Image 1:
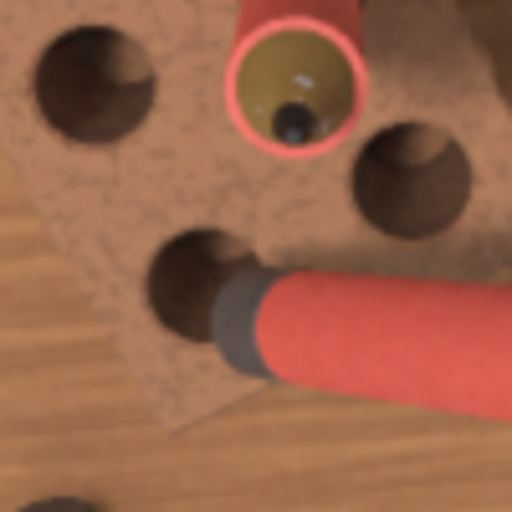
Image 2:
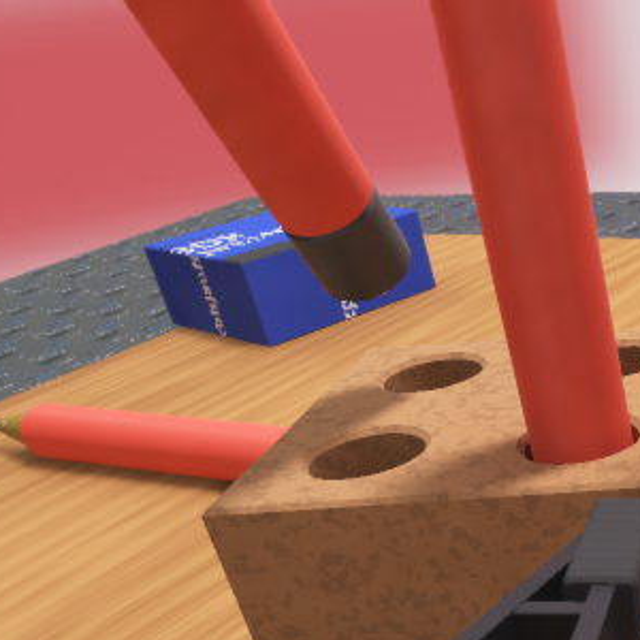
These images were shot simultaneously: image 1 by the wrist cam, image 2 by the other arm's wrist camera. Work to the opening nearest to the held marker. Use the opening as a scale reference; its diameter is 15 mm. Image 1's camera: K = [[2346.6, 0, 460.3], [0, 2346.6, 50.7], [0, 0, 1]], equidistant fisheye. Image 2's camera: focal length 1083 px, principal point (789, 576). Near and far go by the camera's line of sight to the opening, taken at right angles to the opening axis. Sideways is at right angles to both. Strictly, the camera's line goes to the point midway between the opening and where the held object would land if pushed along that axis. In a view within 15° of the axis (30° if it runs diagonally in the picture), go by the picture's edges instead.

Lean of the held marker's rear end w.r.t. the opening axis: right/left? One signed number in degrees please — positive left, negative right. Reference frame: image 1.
-25

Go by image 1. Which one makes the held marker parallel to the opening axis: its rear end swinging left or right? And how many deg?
left, 25 deg
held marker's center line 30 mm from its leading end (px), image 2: (251, 85)
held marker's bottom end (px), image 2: (368, 271)
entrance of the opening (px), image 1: (206, 288)
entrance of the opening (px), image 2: (432, 371)
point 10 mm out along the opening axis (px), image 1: (202, 311)
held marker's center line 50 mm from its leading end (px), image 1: (480, 349)
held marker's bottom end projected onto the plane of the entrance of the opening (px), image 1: (262, 280)
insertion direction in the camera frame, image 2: [0.08, 0.85, 0.52]
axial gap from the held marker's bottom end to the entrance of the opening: 17.6 mm

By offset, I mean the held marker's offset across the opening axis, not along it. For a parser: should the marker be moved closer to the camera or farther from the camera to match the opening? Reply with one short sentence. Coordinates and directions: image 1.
It should be moved farther from the camera.

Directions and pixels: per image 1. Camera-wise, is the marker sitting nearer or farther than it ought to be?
nearer
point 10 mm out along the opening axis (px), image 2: (414, 307)
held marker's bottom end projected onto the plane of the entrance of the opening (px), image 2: (402, 388)
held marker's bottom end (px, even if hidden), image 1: (259, 322)

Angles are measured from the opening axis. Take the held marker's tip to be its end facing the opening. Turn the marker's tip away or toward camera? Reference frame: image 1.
toward

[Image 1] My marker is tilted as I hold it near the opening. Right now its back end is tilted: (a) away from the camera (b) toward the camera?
b
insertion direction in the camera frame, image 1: [-0.06, -0.18, 0.98]
